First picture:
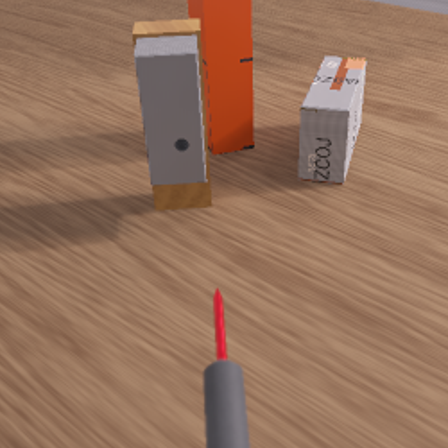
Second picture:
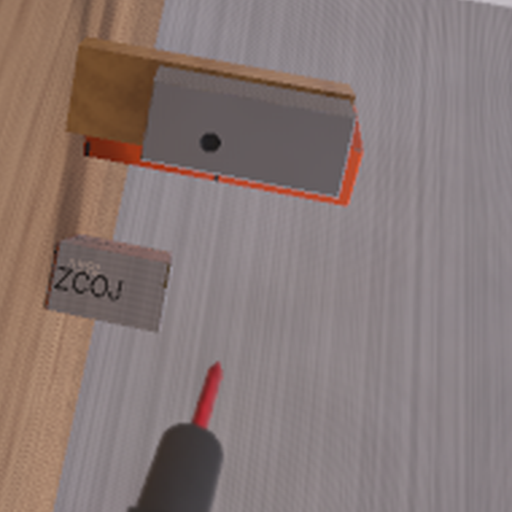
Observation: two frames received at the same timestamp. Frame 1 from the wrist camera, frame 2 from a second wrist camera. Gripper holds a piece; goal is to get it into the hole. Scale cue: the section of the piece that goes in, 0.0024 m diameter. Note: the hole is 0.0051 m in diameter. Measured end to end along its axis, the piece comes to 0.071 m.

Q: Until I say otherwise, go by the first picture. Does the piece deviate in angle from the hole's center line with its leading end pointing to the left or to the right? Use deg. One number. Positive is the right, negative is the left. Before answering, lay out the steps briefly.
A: Leading end at (217, 288)
30 mm back along its center line: (224, 391)
If it were straight, that would be at (223, 380)
The difference has a component of 1.0 px to the right
At about 4.79 px/mm, that's 1.0 / 4.79 = 0.2 mm
Its back end leans asin(0.2 / 30) = 0° that way
=> 0
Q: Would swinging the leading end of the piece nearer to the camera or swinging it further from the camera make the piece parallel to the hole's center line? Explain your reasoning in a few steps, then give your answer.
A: Leading end at (217, 288)
30 mm back along its center line: (224, 391)
If it were straight, that would be at (223, 380)
The difference has a component of 12.4 px further from the camera
At about 3.25 px/mm, that's 12.4 / 3.25 = 3.8 mm
Its back end leans asin(3.8 / 30) = 7° that way, so its leading end points nearer to the camera
=> further
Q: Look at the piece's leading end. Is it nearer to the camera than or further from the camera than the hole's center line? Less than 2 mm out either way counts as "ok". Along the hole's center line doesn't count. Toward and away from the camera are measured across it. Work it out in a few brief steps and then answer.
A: The first picture: leading end at (217, 288), hole at (181, 145)
The second picture: leading end at (218, 362), hole at (210, 142)
Let g be the gap along the axis, d the offset away from the first picture's camera, and s the offset to the right in the first picture
s ≈ 9.0 mm
In the first picture it looks 34.2 mm out along the axis: 0.45 g + 0.89 d - 0.04 s = 34.2
In the second picture it looks 4.5 mm across the axis (right is positive): -0.99 d - 0.13 s = 4.5
Solving: g = 88.1 mm, d = -5.7 mm
=> nearer
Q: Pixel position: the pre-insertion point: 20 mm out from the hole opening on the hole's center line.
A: (181, 172)
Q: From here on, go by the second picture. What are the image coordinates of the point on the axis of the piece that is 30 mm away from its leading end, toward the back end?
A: (184, 474)
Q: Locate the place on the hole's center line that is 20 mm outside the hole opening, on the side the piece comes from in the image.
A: (207, 167)
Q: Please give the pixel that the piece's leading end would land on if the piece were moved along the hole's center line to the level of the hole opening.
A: (224, 182)
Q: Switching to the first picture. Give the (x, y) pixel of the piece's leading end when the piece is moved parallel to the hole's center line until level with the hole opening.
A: (206, 129)
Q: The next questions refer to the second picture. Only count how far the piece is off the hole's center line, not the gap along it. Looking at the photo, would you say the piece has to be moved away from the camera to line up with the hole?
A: No
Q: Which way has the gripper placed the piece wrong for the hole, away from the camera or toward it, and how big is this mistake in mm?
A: Away from the camera, 9.9 mm.
